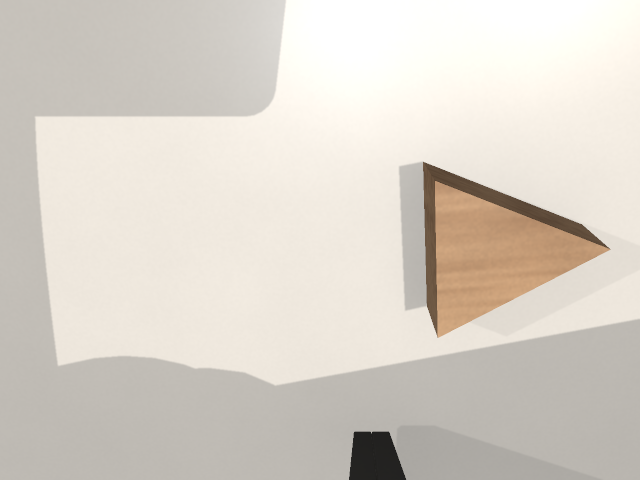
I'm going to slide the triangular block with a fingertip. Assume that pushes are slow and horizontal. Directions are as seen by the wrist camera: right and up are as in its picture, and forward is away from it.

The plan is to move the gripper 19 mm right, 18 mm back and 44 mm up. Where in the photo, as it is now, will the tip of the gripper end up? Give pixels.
(478, 255)

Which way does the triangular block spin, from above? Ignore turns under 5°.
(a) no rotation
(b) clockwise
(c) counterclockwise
b

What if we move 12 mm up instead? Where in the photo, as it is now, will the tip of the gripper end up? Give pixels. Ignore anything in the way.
(370, 399)

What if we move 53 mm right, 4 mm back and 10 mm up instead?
(625, 414)

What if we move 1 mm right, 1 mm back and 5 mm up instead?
(376, 436)
